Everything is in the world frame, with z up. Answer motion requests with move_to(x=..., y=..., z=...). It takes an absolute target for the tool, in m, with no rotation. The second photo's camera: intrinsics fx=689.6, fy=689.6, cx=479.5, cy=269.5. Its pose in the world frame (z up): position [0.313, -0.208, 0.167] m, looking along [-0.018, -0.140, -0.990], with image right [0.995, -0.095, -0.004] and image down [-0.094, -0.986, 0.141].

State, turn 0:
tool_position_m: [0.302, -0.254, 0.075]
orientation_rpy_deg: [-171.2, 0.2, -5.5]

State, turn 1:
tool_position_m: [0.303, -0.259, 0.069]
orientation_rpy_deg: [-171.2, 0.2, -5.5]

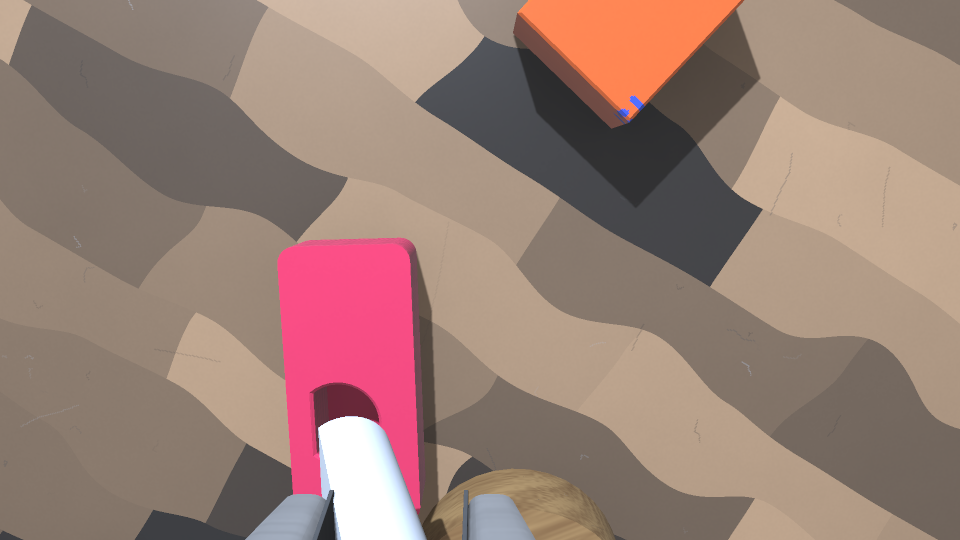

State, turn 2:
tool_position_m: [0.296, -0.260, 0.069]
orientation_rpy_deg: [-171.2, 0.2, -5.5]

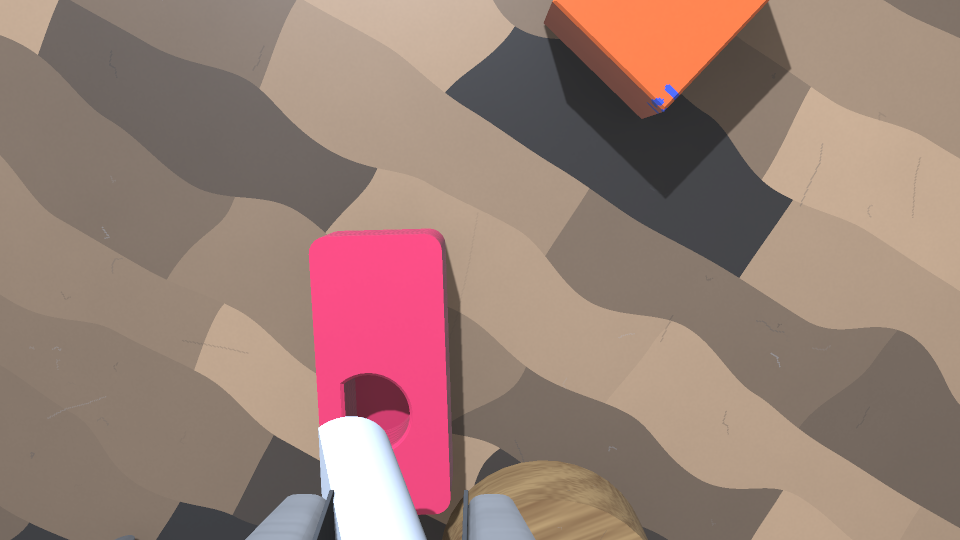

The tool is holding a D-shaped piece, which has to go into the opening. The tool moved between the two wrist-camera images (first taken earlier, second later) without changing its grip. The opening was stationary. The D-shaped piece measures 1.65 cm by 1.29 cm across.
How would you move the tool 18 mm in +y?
move_to(x=0.296, y=-0.242, z=0.069)

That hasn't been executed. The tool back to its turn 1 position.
move_to(x=0.303, y=-0.259, z=0.069)

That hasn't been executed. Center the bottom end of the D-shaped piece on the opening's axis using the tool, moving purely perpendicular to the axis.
move_to(x=0.294, y=-0.264, z=0.069)
